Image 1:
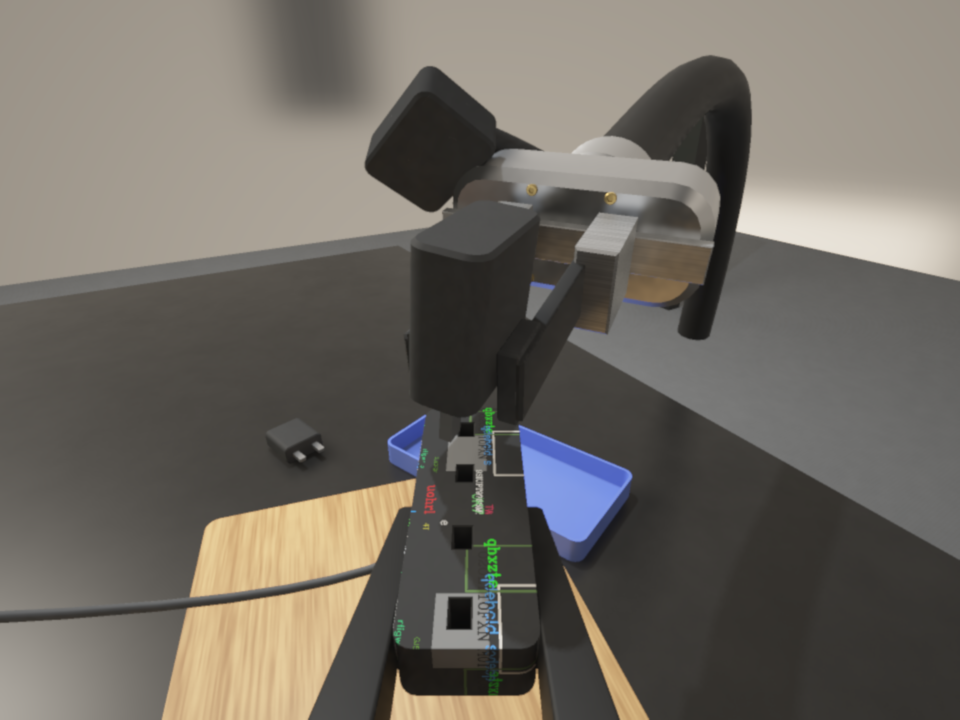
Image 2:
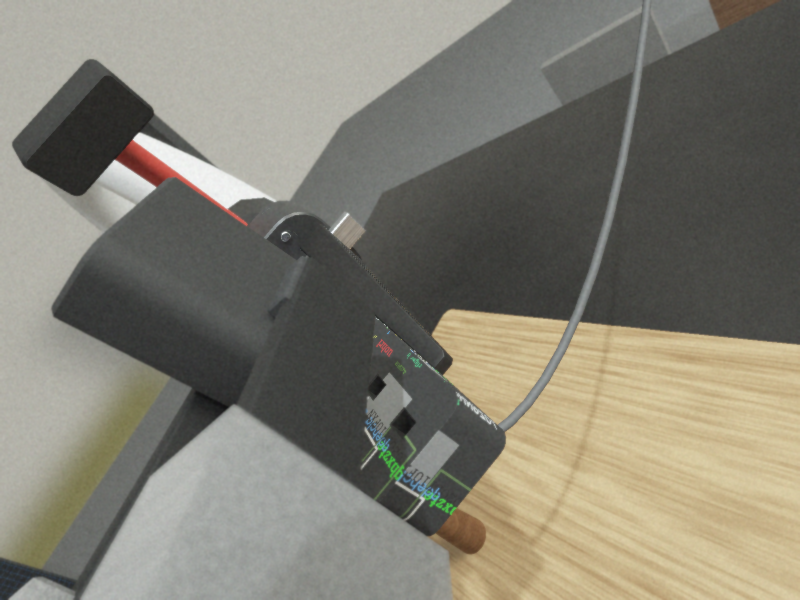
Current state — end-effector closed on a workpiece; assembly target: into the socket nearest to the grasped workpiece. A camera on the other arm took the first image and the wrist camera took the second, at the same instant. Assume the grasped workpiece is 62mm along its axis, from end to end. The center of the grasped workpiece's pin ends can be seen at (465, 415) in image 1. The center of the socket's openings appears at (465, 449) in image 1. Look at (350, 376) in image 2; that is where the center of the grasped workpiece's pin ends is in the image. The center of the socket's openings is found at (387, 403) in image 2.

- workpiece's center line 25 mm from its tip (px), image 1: (470, 348)
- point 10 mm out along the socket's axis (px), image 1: (465, 425)
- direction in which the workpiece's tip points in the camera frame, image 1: [-0.08, 0.83, 0.55]
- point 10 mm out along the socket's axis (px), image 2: (362, 385)
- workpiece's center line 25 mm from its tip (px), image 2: (269, 327)
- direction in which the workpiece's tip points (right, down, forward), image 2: [0.74, 0.54, 0.39]
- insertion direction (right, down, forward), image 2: [0.68, 0.60, 0.43]
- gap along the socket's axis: 14.2 mm
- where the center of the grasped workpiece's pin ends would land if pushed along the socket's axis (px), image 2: (388, 403)
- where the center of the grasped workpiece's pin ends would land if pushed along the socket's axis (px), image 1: (465, 449)
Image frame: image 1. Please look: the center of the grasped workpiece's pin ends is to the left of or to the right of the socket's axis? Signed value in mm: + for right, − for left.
-0.1
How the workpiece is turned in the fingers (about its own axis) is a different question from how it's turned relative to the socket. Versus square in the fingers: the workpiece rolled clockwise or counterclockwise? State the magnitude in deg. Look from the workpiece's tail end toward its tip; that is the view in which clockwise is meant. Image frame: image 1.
0.2° counterclockwise
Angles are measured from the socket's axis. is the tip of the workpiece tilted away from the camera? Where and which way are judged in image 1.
yes
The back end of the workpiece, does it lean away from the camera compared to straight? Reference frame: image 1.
No
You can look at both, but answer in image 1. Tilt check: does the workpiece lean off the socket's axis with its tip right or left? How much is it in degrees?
4.6° left
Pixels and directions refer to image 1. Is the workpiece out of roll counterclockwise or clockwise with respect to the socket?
clockwise
